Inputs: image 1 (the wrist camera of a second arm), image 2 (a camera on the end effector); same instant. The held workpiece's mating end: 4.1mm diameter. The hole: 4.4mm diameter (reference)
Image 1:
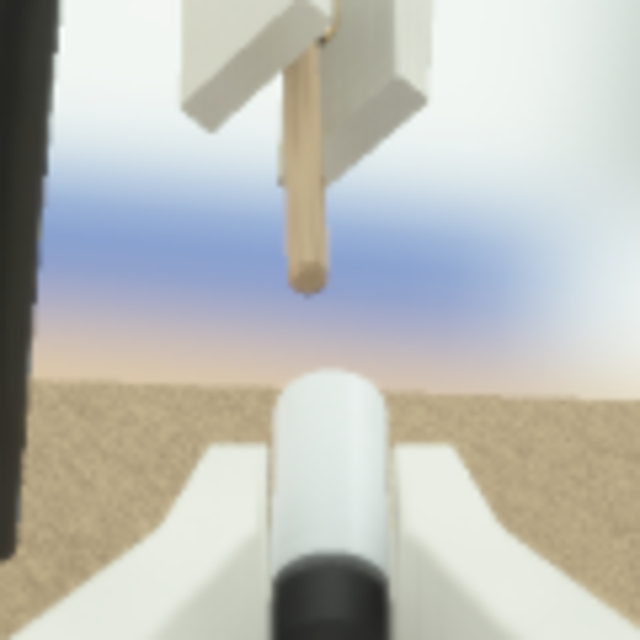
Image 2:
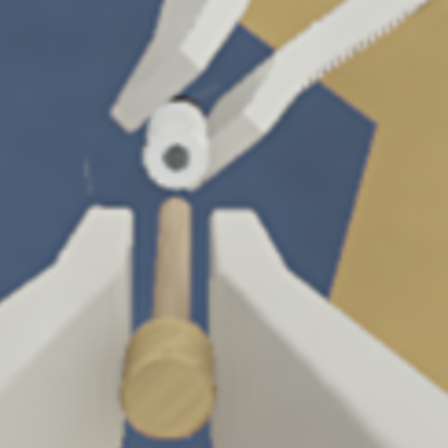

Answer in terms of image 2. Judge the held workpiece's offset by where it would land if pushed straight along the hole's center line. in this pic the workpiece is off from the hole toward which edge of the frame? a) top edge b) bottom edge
b
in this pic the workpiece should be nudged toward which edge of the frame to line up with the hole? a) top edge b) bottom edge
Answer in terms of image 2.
a
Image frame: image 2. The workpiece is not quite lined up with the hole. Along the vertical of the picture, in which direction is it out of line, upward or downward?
Downward
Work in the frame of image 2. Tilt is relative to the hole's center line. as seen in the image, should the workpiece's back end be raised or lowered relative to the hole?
it should be raised.
